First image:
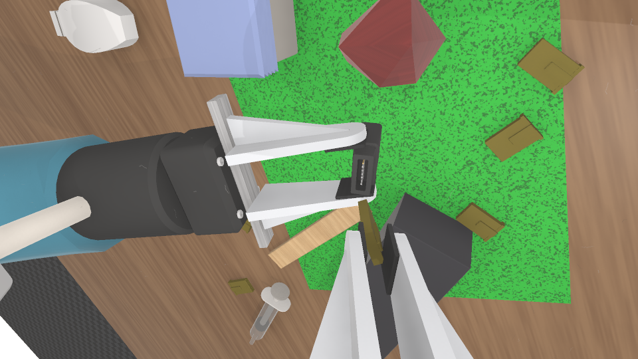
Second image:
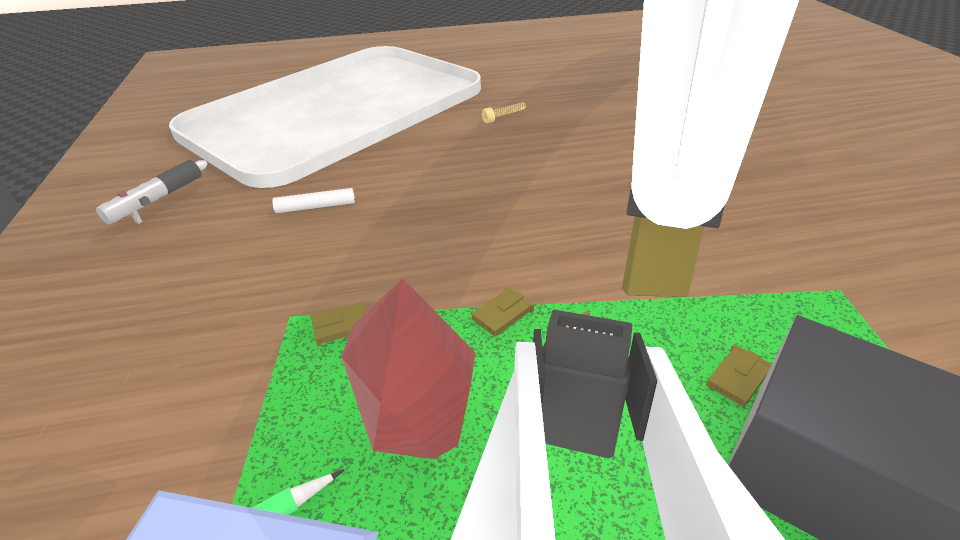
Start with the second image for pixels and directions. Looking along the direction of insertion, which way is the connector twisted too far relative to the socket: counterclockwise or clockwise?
counterclockwise

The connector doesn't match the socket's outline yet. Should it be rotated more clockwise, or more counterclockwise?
It should be rotated more clockwise.

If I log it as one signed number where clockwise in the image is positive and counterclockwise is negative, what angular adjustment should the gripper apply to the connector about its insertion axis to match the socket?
22°

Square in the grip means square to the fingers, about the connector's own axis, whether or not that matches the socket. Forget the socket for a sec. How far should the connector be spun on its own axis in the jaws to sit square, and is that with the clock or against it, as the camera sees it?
24 degrees with the clock

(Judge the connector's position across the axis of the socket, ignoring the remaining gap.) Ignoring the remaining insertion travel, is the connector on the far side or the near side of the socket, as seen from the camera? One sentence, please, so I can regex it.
It is on the far side.

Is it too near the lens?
No

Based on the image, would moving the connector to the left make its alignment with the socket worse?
No

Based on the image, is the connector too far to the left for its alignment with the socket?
No

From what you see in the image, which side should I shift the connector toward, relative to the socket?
The left

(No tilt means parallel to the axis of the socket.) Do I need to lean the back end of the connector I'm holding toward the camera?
Yes.
